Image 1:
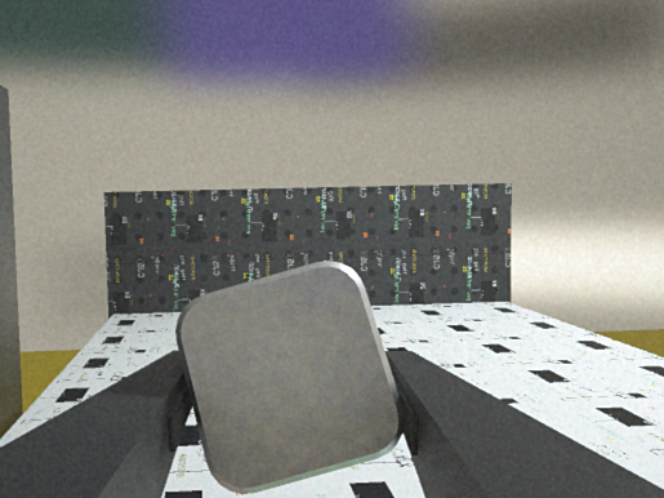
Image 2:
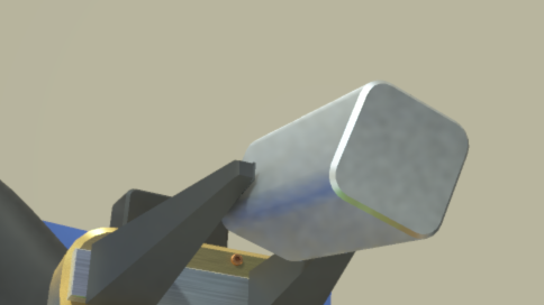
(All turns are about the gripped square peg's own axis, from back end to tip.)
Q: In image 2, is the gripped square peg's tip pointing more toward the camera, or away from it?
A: Toward
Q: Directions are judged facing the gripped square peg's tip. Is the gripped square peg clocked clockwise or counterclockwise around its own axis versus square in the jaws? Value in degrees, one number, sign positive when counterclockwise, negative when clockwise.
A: -15.7
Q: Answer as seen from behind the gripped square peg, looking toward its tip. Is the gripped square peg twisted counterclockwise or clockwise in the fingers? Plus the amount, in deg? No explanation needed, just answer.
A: Counterclockwise, 15.7°
